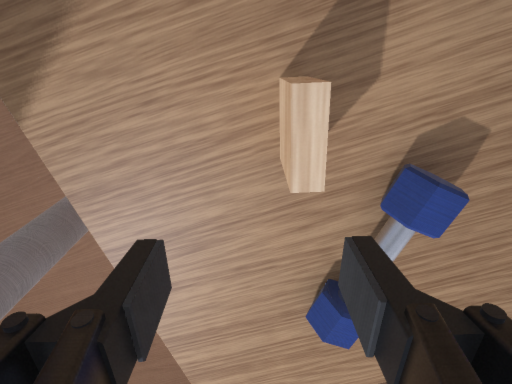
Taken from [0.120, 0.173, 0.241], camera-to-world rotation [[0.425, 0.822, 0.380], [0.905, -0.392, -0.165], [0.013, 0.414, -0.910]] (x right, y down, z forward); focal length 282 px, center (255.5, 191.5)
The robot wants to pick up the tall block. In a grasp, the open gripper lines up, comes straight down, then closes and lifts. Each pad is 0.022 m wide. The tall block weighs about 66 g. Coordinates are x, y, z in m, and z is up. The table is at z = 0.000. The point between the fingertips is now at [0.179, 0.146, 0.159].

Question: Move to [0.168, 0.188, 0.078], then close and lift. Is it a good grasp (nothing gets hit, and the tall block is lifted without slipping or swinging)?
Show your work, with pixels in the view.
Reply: Open fingertips: [257, 135] and [363, 134]
Their height above the table: 0.078 m
Way in: clear.
Between the pads: nothing. They close 0.003 m short of it.
Answer: No

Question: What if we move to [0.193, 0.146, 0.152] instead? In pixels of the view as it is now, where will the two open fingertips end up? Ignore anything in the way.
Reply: [192, 276] and [346, 274]

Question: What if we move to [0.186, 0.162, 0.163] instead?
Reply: [213, 269] and [391, 266]

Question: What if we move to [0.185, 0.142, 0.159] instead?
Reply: [166, 280] and [334, 277]

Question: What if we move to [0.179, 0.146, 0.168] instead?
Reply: [161, 281] and [348, 277]

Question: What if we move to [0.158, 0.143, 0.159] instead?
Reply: [123, 221] and [310, 218]

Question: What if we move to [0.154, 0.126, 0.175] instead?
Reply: [43, 263] and [260, 259]

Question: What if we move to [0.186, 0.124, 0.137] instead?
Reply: [147, 260] and [285, 258]

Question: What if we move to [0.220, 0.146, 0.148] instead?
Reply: [224, 314] and [362, 311]
